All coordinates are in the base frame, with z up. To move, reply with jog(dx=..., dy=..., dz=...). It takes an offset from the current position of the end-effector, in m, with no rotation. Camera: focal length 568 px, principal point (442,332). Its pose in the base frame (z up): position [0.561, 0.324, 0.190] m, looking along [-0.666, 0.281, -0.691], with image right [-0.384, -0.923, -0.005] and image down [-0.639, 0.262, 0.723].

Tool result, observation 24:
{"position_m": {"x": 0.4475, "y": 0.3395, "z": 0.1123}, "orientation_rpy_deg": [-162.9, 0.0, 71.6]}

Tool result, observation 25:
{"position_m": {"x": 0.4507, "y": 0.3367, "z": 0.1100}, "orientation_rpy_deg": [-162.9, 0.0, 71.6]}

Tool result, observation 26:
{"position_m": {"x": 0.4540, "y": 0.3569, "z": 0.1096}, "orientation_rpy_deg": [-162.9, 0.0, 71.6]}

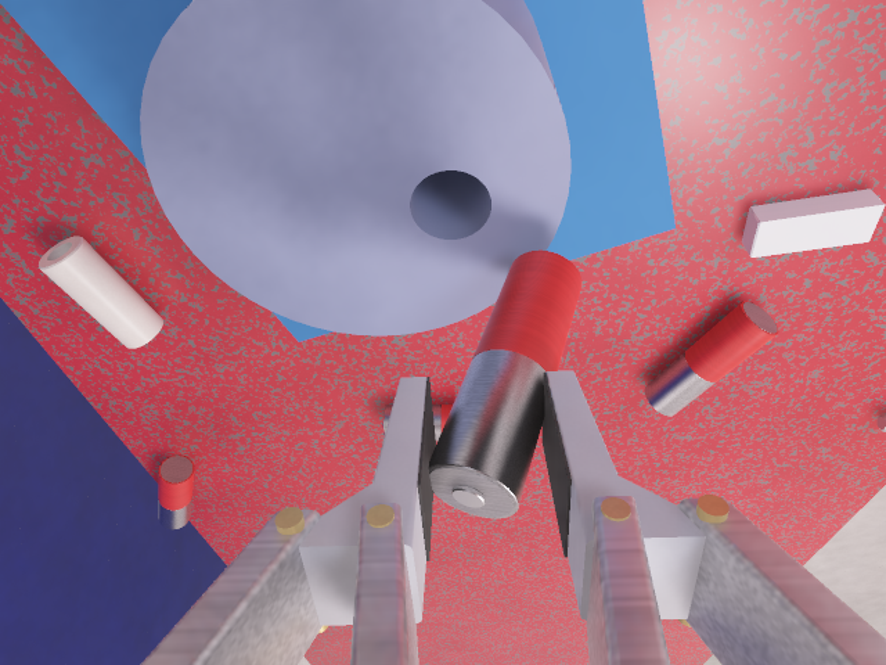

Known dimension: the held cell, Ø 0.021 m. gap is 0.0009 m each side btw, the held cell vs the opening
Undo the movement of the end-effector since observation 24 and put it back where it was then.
jog(dx=-0.0065, dy=-0.0174, dz=0.0027)
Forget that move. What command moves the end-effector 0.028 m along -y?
jog(dx=0.0000, dy=-0.0280, dz=0.0000)
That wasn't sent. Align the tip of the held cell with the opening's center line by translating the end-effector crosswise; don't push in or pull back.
jog(dx=0.0265, dy=0.0186, dz=0.0000)
